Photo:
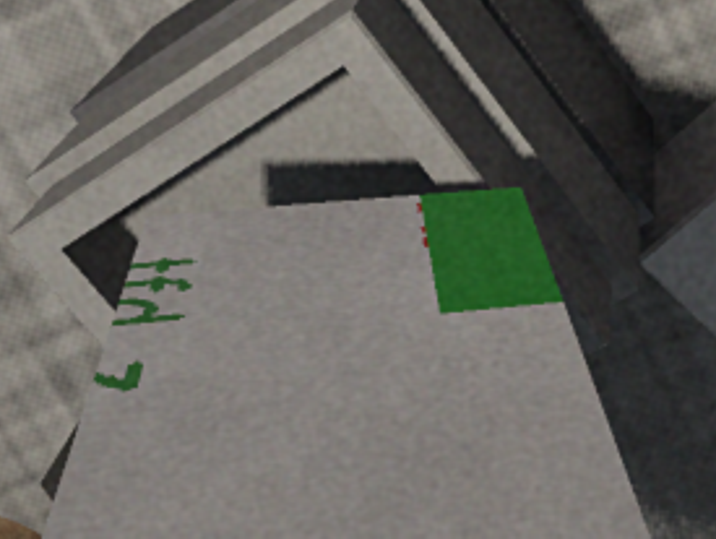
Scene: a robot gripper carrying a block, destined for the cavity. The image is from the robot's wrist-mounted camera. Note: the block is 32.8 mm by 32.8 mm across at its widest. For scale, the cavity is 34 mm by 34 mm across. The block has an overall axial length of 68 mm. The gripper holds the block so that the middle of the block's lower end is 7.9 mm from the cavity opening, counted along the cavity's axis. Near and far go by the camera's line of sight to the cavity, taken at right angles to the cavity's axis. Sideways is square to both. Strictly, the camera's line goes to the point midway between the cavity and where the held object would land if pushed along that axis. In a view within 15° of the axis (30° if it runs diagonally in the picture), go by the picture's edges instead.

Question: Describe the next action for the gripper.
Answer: Tilt the block's tail end 9° left and 10° away from the camera, pivoting on its tip. Roll it 35° counterclockwise, as seen from its tail end. Move the block 5.8 mm left and 1.1 mm towards the camera. Then guide it straight in.

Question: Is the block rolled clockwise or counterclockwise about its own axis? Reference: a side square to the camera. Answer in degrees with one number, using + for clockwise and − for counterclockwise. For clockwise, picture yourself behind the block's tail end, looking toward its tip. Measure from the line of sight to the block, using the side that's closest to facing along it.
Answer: -1

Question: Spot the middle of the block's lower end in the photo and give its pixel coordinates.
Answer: (345, 369)

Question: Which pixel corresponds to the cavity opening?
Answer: (309, 292)

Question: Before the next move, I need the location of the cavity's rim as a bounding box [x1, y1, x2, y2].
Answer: [60, 65, 554, 499]

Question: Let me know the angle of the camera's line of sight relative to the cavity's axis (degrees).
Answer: 33

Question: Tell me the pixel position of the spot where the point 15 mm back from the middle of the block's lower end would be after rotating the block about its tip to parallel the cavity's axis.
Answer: (307, 477)

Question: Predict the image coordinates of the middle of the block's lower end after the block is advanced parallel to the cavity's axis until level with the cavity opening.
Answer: (362, 322)
